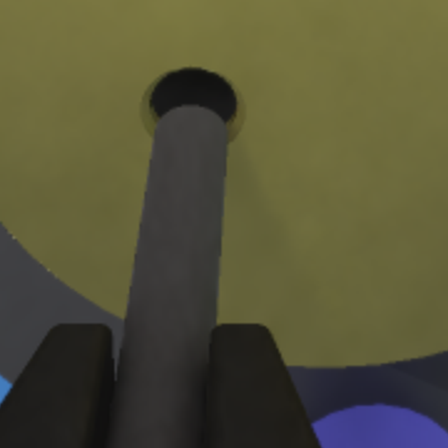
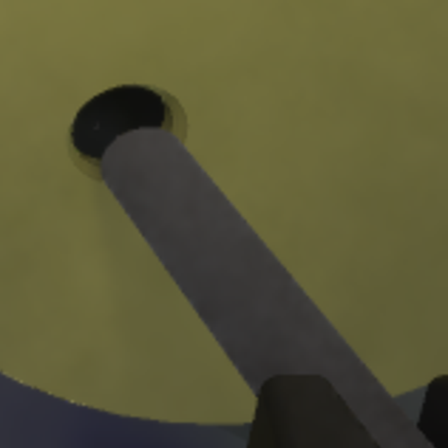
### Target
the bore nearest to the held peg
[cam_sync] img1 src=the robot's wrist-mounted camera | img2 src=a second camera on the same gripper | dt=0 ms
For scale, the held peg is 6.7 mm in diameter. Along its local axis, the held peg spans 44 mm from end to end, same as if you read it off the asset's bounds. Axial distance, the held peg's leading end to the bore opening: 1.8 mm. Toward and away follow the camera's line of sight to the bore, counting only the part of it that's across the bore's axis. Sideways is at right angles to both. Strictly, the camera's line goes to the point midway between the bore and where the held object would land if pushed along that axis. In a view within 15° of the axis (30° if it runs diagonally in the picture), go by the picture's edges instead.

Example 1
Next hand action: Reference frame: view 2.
It's lined up and straight, so guide it straight in.
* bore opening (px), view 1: (192, 111)
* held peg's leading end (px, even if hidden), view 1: (191, 132)
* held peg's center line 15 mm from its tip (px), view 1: (175, 276)
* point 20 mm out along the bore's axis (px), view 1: (171, 307)
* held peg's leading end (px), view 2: (138, 157)
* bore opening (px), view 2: (127, 134)
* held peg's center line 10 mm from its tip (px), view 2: (217, 260)
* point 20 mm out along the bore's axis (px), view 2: (298, 356)
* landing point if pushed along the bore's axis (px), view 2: (126, 141)
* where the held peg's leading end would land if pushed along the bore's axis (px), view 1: (193, 117)
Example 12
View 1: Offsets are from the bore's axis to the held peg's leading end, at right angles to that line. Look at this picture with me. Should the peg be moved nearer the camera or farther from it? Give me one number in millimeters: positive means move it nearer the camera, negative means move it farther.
+1 mm
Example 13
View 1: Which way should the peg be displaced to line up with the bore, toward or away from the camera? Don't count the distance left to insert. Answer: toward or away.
toward
